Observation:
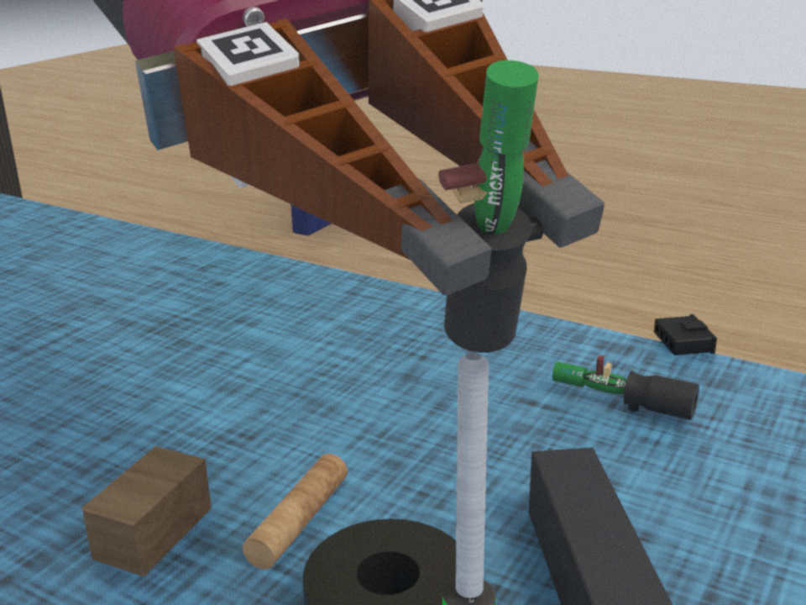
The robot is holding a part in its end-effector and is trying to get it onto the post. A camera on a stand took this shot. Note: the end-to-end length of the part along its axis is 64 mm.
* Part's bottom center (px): (480, 327)
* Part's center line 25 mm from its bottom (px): (491, 241)
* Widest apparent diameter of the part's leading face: 73 px
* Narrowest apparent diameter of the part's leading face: 51 px
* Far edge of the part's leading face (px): (481, 302)
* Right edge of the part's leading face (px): (516, 329)
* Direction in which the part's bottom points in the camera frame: [-0.03, 0.72, 0.70]
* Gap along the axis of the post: 0.007 m
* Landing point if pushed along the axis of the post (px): (479, 354)
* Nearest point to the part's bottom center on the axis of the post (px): (473, 329)

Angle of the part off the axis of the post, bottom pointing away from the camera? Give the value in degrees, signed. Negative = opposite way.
19

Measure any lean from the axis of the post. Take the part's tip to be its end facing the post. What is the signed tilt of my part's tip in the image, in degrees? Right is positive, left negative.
-4°

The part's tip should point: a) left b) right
b

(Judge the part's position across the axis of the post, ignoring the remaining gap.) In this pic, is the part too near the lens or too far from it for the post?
Too far

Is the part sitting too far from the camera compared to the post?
Yes
